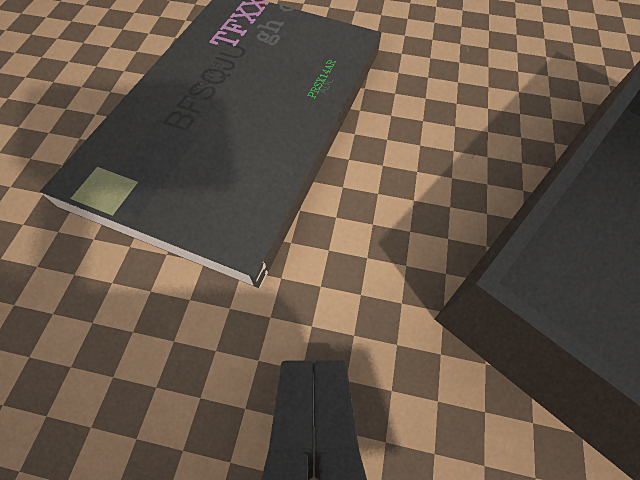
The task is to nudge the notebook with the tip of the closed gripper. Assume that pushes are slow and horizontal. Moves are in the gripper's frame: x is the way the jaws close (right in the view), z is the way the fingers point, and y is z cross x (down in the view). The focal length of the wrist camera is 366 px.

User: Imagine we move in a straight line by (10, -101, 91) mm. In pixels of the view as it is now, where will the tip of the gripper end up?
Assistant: (335, 55)

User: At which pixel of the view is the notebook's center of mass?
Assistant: (237, 111)

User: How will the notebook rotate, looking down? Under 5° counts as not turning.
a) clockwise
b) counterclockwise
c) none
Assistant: b
